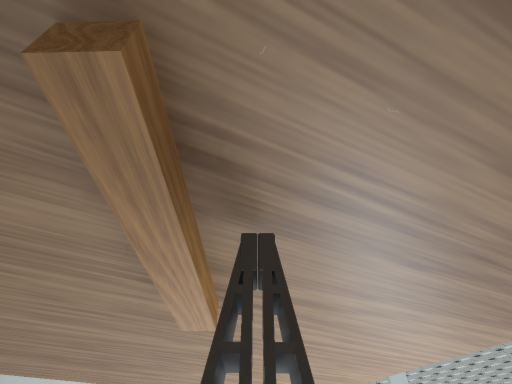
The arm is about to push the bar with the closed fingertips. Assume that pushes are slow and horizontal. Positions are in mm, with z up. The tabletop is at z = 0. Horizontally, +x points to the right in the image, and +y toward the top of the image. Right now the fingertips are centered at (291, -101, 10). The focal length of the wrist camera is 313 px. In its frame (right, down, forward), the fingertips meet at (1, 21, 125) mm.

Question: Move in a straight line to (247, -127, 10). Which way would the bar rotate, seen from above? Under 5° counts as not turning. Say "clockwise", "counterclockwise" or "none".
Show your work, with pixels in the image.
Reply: The push goes from (257, 244) to (162, 274).
In the image, it goes mostly left.
The center of mass is at (169, 241).
The push's line passes below the center of mass.
Pushing left, below the center of mass, turns it clockwise.
Answer: clockwise
